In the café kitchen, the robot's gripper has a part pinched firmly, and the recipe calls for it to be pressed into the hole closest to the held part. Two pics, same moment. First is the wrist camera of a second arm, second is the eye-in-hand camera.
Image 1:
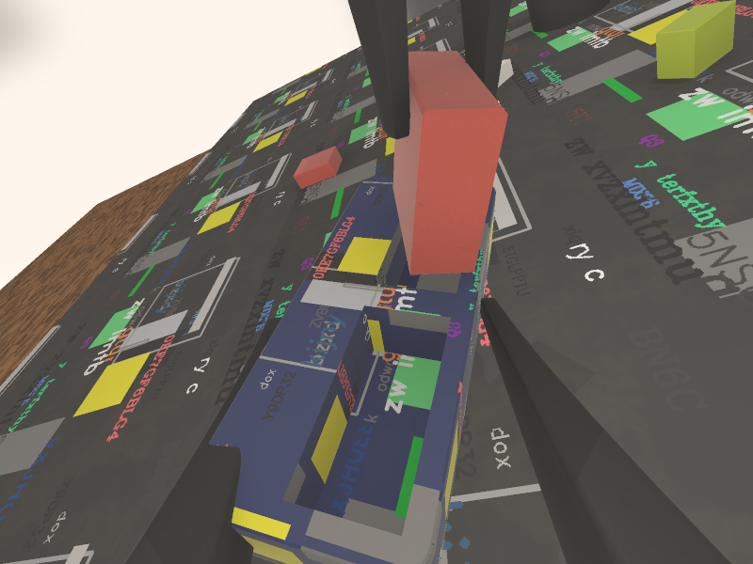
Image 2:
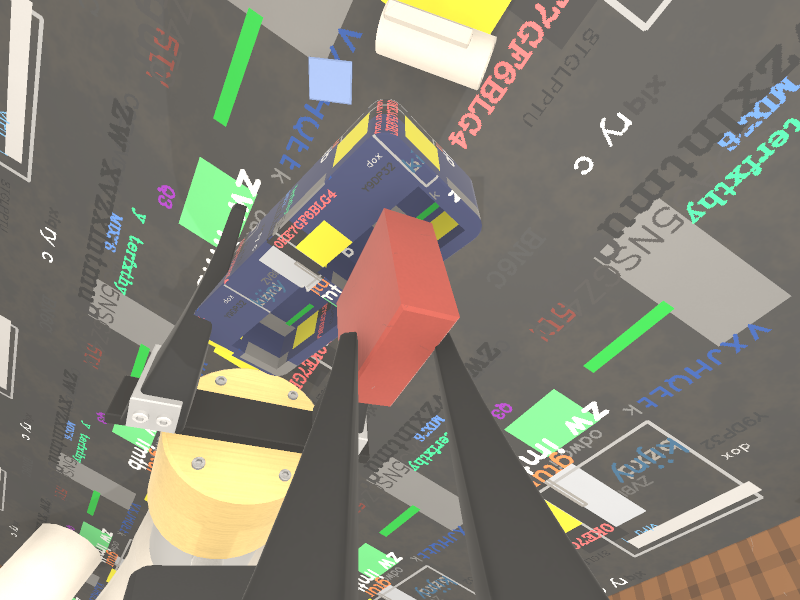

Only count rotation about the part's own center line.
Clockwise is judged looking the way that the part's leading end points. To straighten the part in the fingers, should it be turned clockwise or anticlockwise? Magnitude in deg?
Anticlockwise, 28°

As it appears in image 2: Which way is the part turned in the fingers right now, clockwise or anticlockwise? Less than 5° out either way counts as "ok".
Clockwise
